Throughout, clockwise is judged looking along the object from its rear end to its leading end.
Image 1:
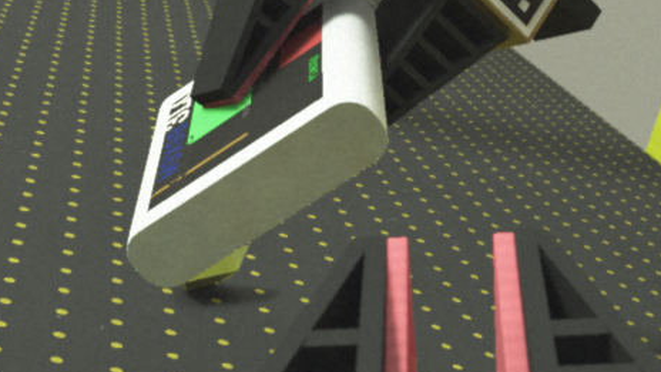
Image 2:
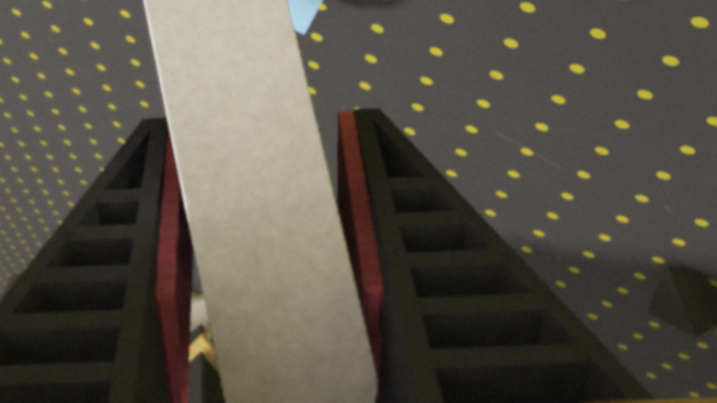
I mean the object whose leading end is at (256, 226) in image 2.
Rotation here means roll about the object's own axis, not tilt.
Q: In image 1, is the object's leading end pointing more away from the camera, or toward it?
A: Toward

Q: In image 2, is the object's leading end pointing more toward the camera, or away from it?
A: Away

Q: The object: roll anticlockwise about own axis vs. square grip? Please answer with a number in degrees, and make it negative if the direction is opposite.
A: +10
